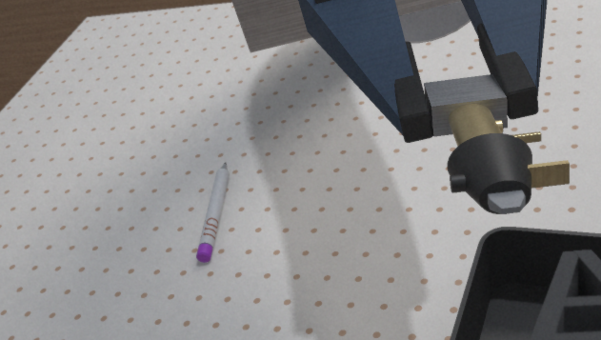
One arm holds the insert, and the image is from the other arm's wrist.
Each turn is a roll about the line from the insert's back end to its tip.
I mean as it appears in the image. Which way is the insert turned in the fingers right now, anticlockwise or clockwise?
Clockwise
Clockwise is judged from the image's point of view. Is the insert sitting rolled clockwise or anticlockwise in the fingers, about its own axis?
Clockwise
